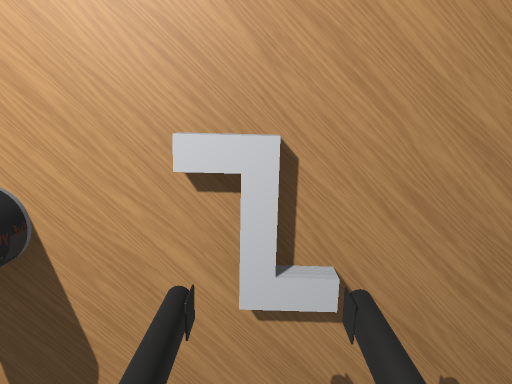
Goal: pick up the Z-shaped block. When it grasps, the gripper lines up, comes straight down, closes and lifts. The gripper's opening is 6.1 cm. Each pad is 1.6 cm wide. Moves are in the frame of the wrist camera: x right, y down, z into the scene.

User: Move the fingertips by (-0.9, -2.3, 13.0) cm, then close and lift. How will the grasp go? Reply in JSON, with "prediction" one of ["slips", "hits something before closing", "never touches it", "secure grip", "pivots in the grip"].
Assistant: {"prediction": "secure grip"}
